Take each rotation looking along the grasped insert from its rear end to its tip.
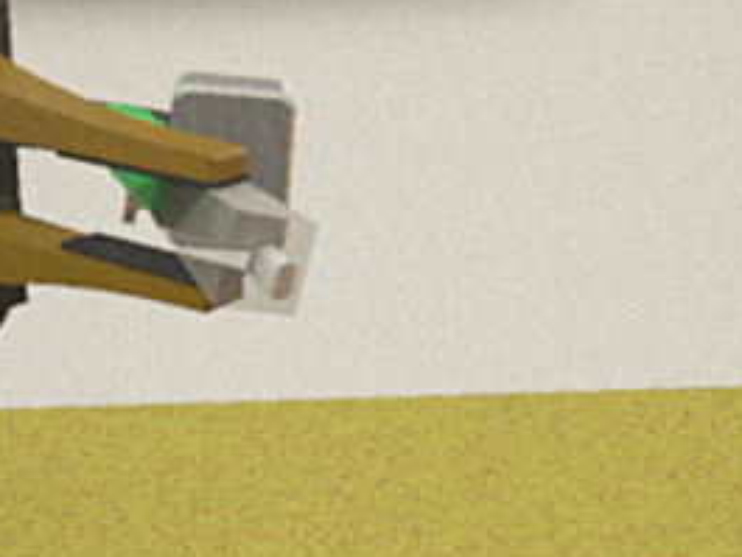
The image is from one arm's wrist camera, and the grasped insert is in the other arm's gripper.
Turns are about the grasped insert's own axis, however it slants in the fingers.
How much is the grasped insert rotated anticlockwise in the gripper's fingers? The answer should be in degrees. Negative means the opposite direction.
13
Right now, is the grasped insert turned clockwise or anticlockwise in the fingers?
Anticlockwise
